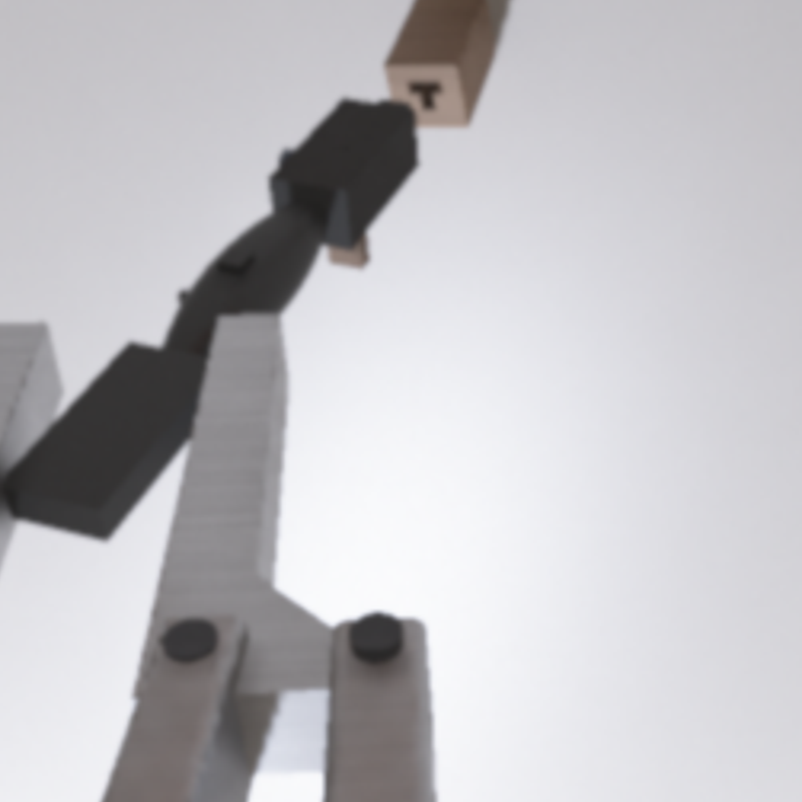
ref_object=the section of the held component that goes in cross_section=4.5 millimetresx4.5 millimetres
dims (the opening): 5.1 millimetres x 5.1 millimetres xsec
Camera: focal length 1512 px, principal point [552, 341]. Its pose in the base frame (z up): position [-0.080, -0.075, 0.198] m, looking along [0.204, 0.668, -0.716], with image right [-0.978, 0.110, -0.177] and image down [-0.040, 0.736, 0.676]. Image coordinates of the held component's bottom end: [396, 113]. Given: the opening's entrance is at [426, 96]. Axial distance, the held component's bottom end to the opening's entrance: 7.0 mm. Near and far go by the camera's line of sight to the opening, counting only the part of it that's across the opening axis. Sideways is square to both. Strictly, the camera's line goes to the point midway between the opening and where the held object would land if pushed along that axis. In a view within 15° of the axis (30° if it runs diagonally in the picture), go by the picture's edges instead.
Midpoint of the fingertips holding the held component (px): [140, 356]
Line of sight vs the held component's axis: 37 deg
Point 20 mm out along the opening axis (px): [392, 178]
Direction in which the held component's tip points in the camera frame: [0.31, -0.57, 0.76]
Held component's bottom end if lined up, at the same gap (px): [415, 123]
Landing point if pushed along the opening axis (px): [409, 86]
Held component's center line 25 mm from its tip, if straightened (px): [348, 222]

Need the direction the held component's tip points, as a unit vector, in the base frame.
[-0.13, 0.13, -0.98]

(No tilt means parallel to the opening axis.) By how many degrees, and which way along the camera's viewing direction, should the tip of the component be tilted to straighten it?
3° toward the camera

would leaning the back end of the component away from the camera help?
yes

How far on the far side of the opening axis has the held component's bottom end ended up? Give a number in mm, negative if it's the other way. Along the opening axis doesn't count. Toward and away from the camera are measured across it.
-0.3

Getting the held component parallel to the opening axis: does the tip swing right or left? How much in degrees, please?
Left, 10 deg

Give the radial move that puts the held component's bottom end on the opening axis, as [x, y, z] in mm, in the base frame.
[-2.4, 1.7, 0.0]

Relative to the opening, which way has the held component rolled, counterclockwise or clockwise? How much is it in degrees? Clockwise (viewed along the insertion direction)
Can't tell exactly from this view: probably between 17 deg clockwise and 13 deg counterclockwise. A closer look or another angle would help.

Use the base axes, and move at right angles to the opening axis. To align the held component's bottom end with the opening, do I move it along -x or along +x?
-x
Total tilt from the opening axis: 10 deg
